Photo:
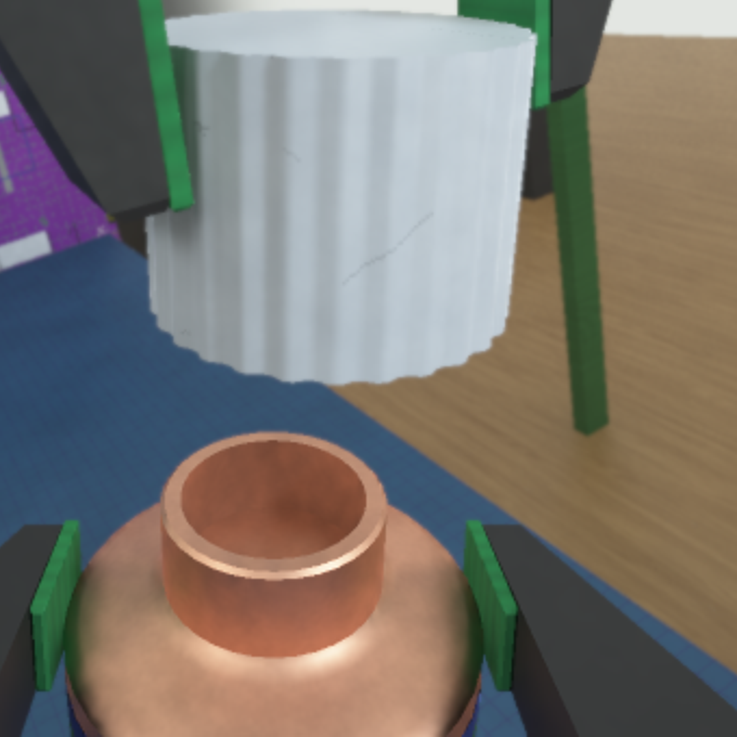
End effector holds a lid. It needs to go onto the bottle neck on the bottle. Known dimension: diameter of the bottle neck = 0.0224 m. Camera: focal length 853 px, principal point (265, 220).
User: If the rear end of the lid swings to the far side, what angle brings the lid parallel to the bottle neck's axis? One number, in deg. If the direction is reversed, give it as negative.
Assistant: 0
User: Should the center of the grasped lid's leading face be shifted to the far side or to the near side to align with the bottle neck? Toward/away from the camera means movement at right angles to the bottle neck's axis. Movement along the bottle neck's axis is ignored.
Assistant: Far side
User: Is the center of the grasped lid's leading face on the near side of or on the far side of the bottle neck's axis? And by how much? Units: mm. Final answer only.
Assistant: 6.1 mm to the near side
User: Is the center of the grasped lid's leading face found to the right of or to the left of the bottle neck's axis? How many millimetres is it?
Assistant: 4.5 mm right
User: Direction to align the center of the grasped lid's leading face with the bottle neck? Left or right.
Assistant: Left
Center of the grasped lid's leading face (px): (326, 295)
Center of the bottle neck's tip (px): (273, 493)
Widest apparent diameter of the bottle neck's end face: 218 px
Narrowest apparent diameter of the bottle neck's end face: 139 px
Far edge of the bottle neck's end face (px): (276, 432)
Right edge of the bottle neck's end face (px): (382, 496)
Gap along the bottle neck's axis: 24.3 mm
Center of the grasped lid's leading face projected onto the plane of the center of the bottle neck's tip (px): (320, 536)
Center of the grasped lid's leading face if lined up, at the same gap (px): (274, 266)
